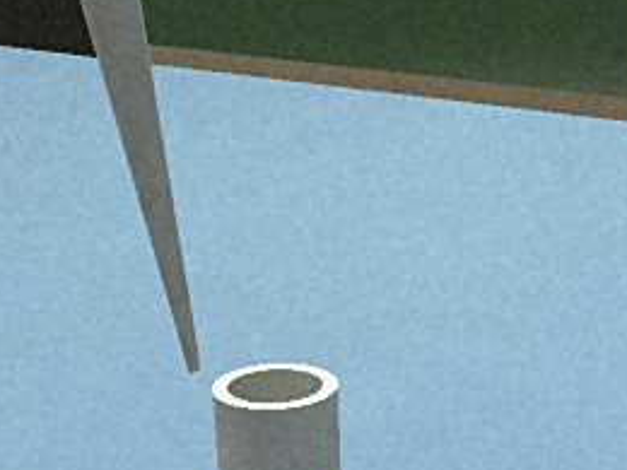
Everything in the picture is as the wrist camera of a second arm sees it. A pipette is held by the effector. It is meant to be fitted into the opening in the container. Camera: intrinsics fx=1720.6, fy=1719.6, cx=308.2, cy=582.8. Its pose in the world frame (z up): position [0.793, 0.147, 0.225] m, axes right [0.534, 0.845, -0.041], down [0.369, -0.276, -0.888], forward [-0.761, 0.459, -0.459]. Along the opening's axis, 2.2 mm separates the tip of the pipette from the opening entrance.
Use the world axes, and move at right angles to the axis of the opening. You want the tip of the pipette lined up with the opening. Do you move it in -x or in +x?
+x
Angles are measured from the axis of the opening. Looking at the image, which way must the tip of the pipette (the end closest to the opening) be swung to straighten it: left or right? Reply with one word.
left
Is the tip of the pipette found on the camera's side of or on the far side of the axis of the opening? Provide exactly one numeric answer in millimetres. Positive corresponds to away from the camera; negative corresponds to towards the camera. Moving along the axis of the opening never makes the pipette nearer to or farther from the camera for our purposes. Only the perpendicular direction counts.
-0.4
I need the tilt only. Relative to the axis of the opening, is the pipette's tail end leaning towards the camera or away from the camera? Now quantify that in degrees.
towards, 1 degree
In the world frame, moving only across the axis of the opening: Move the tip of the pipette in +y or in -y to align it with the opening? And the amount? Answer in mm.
+y, 6.8 mm
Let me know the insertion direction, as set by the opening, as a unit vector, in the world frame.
[0.00, 0.00, -1.00]
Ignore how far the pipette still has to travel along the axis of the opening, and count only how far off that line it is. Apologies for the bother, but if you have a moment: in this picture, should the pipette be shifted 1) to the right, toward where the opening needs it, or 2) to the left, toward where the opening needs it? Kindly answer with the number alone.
1
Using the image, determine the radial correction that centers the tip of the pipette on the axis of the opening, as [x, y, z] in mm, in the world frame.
[3.3, 6.8, 0.0]
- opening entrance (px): (275, 385)
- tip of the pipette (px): (194, 370)
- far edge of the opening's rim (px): (273, 368)
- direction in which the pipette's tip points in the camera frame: [0.18, 0.86, 0.47]
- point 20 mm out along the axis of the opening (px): (264, 178)
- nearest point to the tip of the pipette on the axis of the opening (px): (273, 364)
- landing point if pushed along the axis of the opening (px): (196, 392)
